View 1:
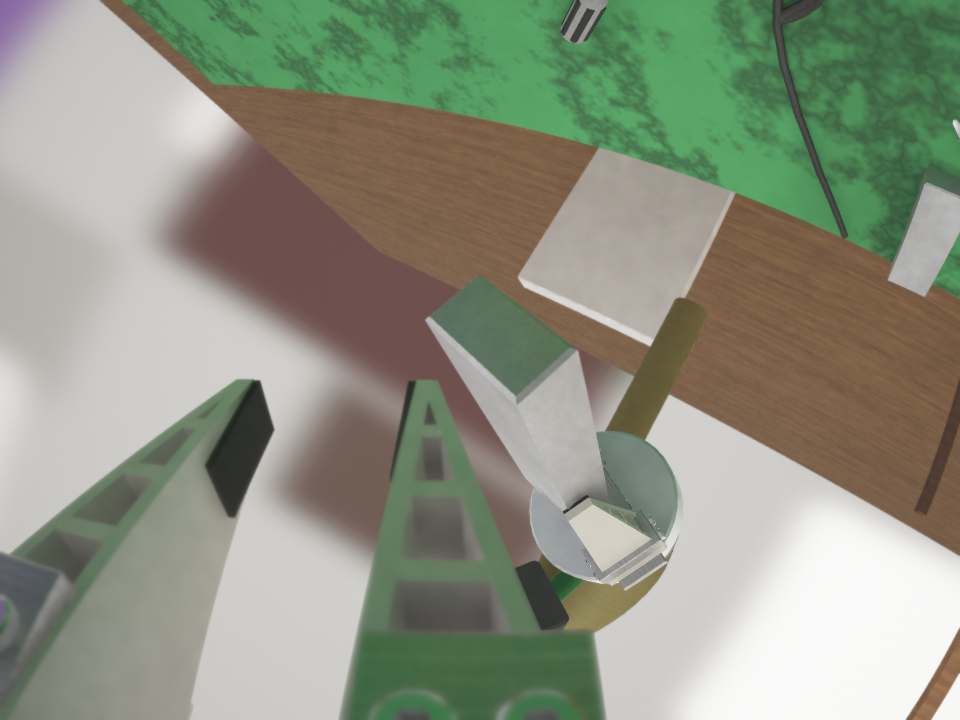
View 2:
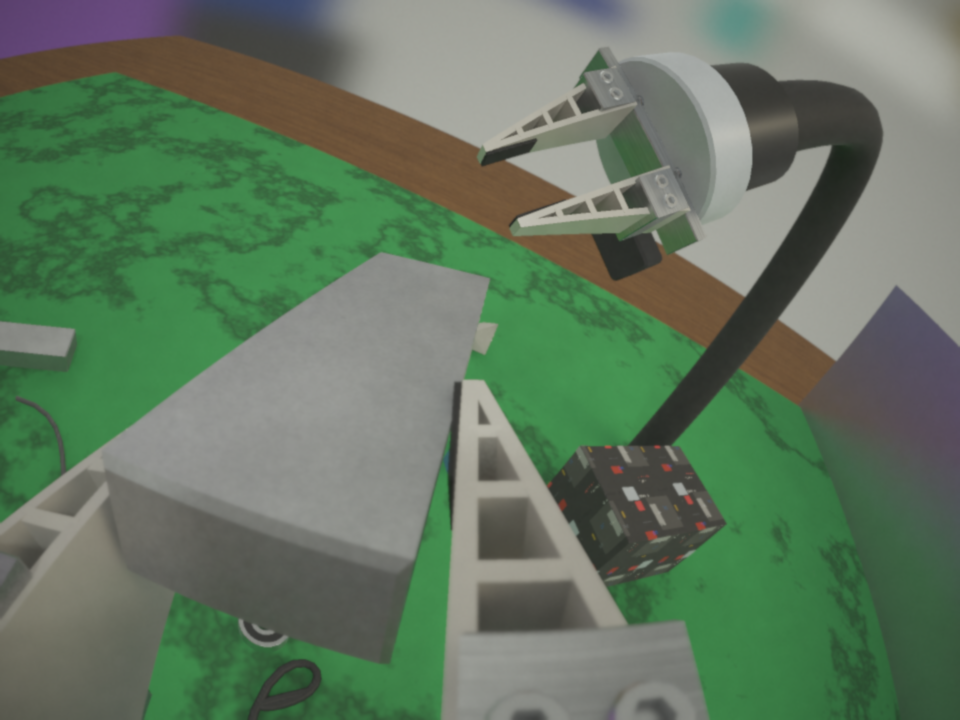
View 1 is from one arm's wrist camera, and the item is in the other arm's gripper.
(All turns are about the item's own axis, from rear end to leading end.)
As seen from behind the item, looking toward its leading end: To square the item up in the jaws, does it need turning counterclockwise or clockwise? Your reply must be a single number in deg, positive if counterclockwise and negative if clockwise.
14

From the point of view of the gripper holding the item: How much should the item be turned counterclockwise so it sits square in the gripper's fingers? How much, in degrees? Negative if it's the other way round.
14

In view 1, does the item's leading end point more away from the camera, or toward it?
Toward
